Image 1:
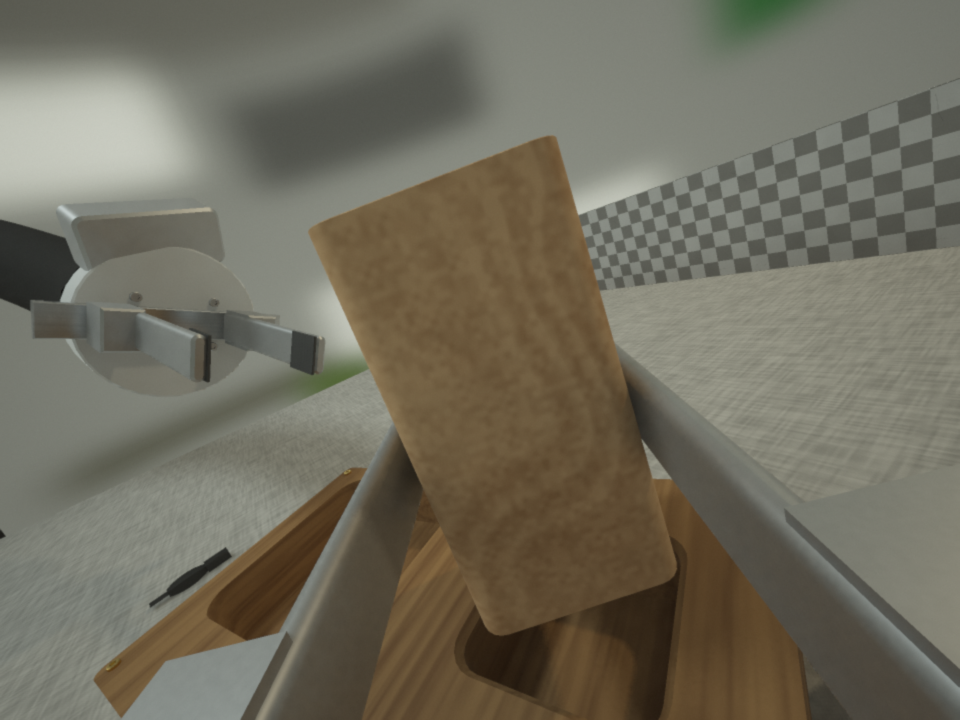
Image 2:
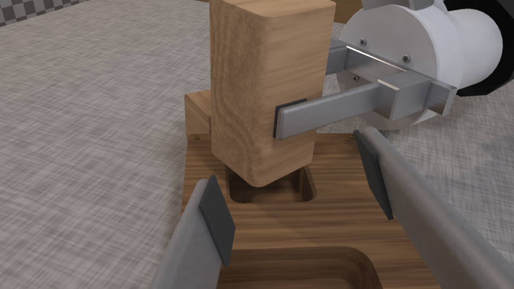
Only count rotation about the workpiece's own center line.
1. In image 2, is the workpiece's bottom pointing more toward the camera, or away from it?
Away
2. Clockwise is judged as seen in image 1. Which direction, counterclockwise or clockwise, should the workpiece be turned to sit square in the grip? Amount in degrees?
Clockwise, 5°
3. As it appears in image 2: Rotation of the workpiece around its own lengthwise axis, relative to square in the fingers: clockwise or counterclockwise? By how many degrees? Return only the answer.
Counterclockwise, 5°
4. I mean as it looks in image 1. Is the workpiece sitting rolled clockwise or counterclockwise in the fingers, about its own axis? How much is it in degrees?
Counterclockwise, 5°
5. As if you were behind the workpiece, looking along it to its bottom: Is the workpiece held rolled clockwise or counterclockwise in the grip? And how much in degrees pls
Counterclockwise, 5°
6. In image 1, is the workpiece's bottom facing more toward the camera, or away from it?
Away
